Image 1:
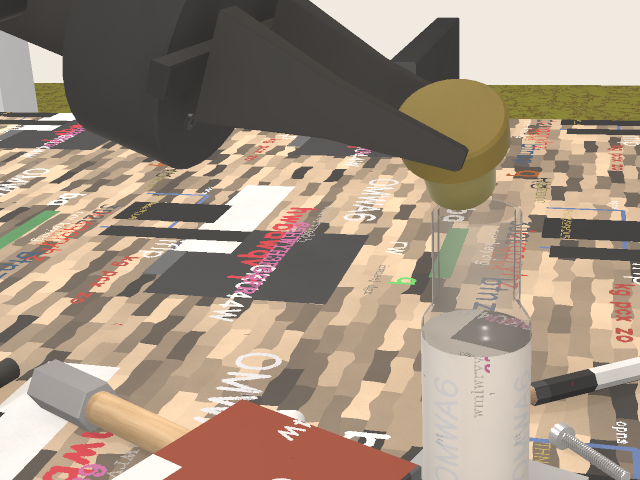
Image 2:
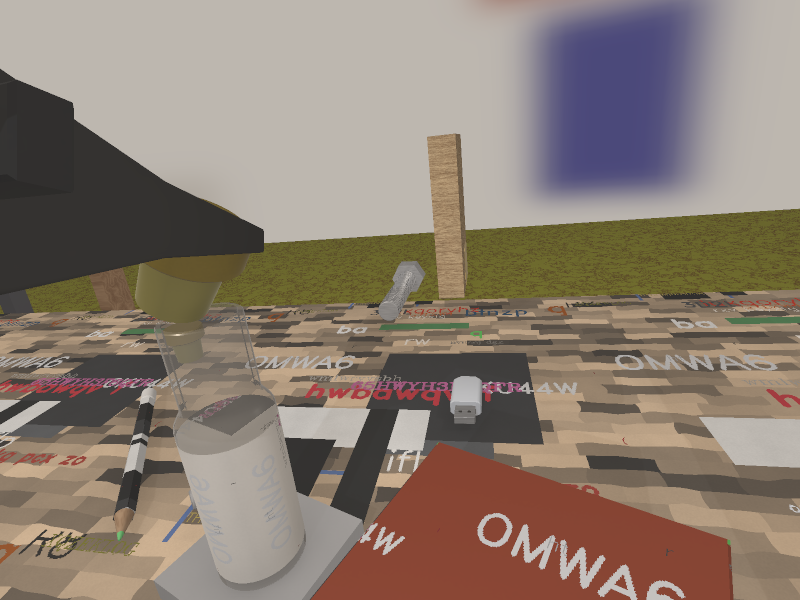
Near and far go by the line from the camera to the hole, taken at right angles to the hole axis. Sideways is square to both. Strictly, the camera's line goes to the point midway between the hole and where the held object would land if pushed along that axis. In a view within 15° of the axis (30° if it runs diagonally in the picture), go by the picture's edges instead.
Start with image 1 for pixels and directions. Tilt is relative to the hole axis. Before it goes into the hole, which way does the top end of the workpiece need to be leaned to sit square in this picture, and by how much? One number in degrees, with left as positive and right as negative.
-6°
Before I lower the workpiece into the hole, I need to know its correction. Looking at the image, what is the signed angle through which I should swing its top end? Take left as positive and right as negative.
-6°
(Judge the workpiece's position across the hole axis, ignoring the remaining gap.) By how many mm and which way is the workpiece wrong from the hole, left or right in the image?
4.6 mm left
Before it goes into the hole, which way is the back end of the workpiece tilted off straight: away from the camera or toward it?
The back end is tilted 34° toward the camera.
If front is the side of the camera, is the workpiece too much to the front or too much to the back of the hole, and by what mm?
Too much to the back, 4.3 mm.
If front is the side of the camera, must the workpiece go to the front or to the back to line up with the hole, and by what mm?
To the front, 4.3 mm.
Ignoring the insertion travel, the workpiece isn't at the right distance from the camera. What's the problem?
It's too far from the camera.
